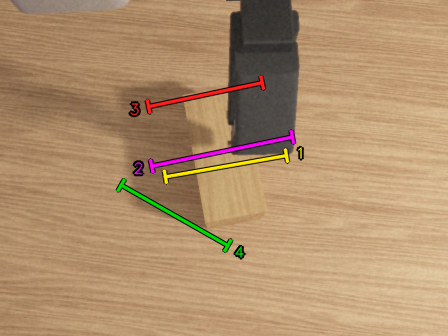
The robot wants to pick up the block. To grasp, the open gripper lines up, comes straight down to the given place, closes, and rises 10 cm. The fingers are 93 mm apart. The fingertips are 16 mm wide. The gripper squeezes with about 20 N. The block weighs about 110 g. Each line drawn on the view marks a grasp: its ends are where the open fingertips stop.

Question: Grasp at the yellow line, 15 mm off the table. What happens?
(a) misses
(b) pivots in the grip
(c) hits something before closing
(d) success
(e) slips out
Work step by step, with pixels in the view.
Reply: Open fingertips: [165, 176] and [286, 155]
Way in: clear.
The fingers overlap it by 35 mm from their tips.
Width at the pads: 40 mm
Once gripped, the pads press on it head-on.
Weight: about 110 g
Center of mass: [223, 160], 2 mm horizontally from the middle of where it's gripped
The pads can hold that.
Answer: d
